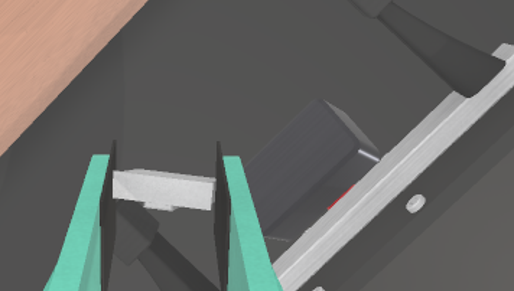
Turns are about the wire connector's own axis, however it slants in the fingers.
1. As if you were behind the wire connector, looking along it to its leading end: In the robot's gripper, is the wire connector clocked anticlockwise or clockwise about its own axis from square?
clockwise

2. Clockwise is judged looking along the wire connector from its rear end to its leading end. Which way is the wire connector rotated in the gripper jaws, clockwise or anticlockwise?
clockwise

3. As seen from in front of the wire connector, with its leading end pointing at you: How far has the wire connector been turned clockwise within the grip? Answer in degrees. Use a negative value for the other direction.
-6
